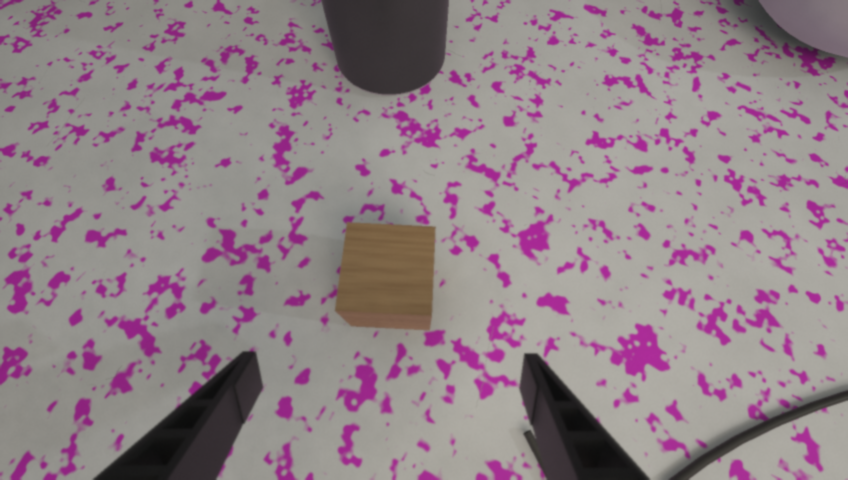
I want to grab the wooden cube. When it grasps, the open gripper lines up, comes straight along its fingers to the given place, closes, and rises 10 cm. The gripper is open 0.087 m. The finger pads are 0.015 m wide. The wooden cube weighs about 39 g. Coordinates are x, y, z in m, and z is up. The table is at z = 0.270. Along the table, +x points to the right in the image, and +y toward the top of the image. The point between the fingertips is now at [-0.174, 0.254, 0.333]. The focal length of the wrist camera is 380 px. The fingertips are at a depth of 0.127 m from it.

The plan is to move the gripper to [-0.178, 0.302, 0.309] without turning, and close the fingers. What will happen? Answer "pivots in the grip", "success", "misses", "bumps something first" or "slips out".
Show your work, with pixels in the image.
Open fingertips: [288, 256] and [486, 257]
Their height above the table: 0.039 m
Way in: clear.
The fingers overlap it by 0.010 m from their tips.
Width at the pads: 0.040 m
Once gripped, the pads press on it head-on.
Weight: about 39 g
Center of mass: [390, 279]
The pads can hold that.
Answer: success

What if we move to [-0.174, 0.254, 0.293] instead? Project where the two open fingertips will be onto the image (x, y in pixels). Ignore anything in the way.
[296, 374] and [498, 375]

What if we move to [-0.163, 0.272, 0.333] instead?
[297, 313] and [545, 314]

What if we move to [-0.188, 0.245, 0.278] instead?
[273, 394] and [463, 396]

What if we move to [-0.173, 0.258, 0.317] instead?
[280, 360] and [512, 361]

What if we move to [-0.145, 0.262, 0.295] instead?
[364, 353] and [563, 355]

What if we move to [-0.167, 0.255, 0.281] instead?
[319, 371] and [507, 372]
